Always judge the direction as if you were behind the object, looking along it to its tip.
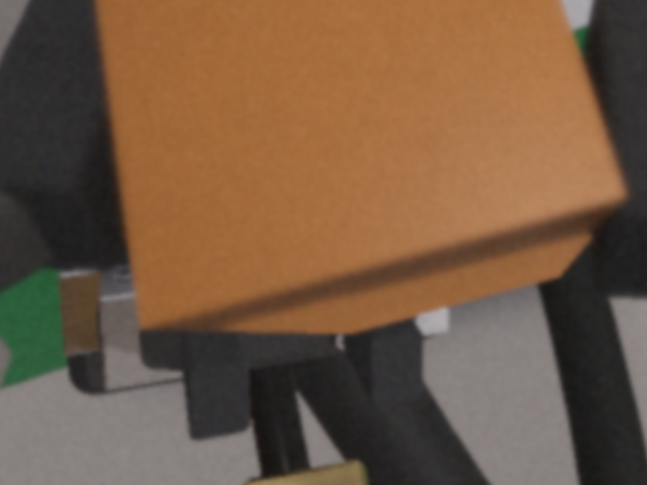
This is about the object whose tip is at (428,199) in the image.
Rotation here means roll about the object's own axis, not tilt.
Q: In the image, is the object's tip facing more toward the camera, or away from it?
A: away

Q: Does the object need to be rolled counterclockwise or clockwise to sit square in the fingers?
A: clockwise

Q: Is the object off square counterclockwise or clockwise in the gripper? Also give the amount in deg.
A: counterclockwise, 17°
